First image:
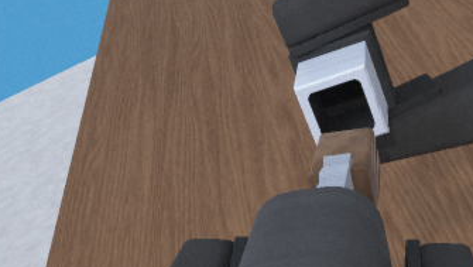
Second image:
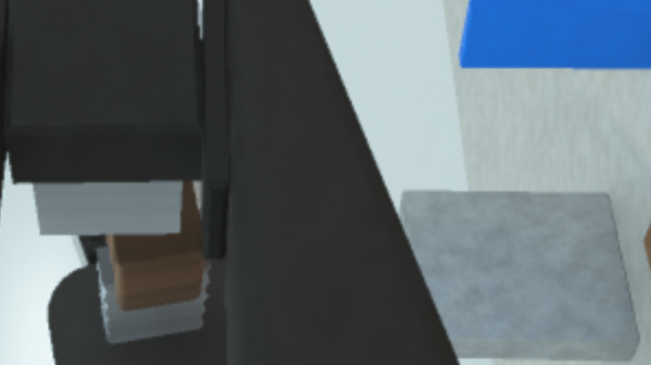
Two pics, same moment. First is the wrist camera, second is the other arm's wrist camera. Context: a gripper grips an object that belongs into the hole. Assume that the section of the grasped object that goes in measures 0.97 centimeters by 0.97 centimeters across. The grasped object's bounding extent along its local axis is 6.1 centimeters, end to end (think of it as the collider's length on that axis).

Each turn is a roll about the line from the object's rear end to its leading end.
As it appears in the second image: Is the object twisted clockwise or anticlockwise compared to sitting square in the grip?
clockwise
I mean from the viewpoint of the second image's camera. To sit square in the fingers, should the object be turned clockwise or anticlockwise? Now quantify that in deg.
anticlockwise, 11°
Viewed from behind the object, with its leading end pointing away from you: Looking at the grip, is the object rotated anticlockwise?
yes
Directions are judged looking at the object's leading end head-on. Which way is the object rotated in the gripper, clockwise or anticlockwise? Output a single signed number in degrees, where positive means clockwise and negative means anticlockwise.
11
